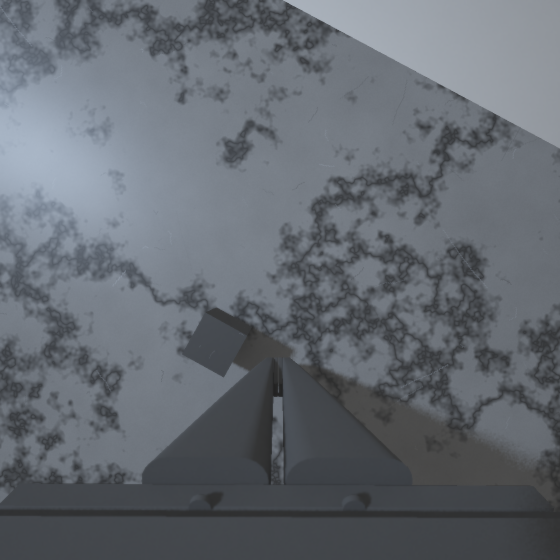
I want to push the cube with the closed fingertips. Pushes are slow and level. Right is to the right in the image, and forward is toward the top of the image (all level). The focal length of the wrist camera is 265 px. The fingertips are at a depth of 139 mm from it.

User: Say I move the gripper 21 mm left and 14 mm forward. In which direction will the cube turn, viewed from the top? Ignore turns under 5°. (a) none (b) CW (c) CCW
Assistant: c

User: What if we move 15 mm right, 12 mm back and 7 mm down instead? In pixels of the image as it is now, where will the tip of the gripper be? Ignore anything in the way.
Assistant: (305, 380)

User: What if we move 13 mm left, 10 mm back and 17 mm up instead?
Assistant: (249, 396)

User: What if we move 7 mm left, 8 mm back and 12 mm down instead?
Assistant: (265, 369)
